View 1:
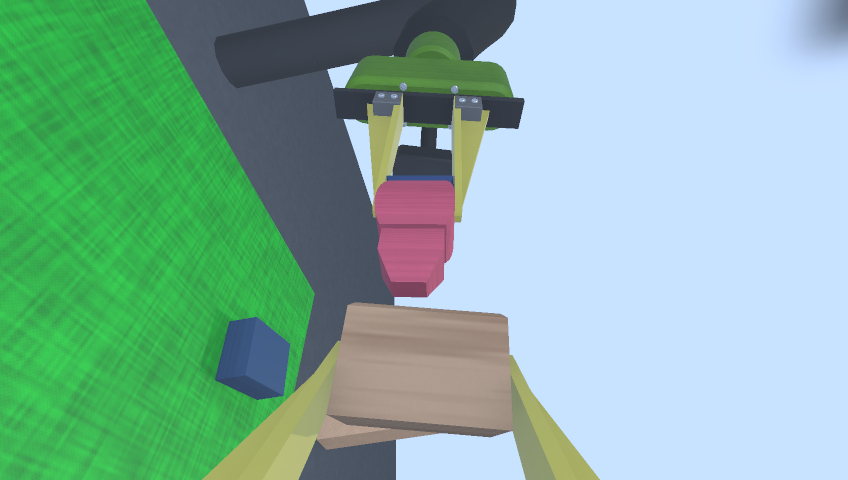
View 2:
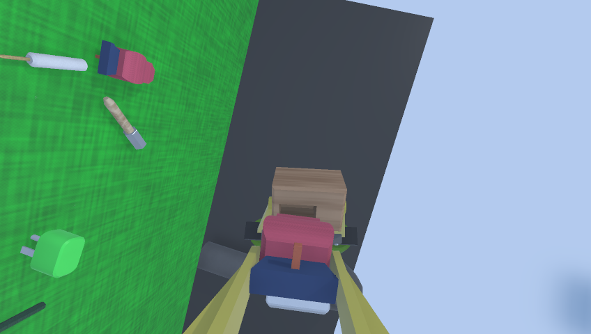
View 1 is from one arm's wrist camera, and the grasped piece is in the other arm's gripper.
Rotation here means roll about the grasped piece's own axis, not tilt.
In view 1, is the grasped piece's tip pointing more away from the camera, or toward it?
toward
